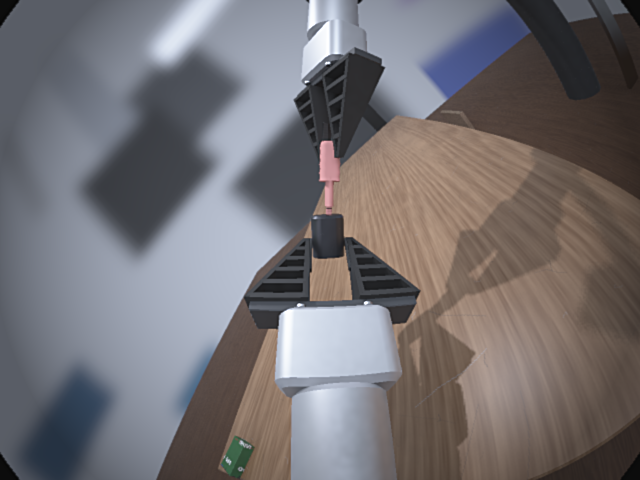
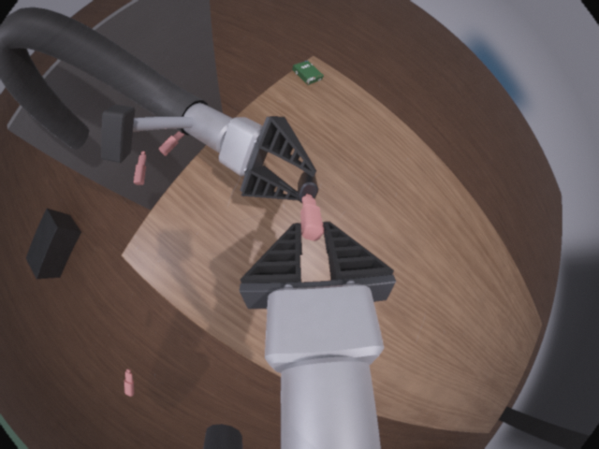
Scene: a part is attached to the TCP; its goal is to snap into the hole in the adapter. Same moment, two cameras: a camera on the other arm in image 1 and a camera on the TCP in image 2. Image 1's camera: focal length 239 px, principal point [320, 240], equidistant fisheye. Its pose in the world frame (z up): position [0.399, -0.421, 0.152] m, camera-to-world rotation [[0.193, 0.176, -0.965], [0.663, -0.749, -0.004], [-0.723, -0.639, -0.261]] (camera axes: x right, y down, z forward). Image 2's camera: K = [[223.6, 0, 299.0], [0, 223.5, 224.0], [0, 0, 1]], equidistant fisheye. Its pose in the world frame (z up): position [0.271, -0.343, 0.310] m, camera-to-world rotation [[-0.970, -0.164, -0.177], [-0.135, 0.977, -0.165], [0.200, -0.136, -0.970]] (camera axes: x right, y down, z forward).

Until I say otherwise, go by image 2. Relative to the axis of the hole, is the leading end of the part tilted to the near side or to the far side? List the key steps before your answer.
If it were straight, the part would be seen about 29° from end-on
It's seen about 33° from end-on
Its tail end leans 33 - 29 = 4° to the far side, so its leading end points to the near side
Final answer: near side
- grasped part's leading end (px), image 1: [328, 214]
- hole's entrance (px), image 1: [328, 214]
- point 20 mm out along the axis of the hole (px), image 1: [327, 187]
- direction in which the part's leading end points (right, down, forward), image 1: [-0.02, 0.98, 0.18]
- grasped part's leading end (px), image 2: [308, 196]
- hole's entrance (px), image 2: [308, 196]
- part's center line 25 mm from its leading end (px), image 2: [310, 212]
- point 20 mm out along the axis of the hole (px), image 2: [309, 207]
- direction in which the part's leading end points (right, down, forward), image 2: [-0.03, -0.64, 0.77]
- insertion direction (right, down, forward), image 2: [-0.02, -0.58, 0.81]
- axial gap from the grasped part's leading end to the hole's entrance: 0.3 mm
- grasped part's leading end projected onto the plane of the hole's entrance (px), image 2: [308, 196]
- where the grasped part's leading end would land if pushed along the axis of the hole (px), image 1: [328, 214]
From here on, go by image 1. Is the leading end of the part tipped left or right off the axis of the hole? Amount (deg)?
4 degrees left
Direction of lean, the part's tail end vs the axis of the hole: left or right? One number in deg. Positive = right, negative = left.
4
